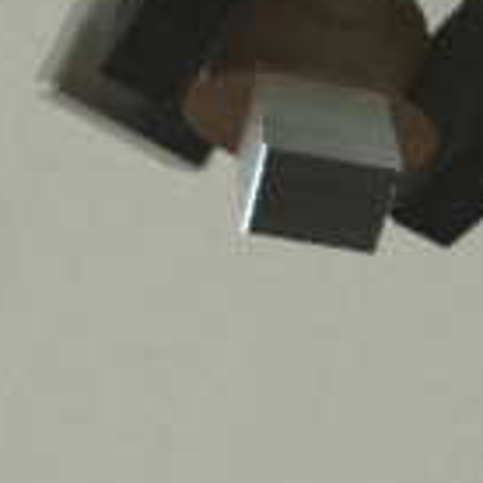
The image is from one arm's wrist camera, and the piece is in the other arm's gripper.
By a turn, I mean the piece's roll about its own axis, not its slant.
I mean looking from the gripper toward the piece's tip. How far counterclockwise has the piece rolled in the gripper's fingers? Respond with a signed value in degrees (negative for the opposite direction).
-18
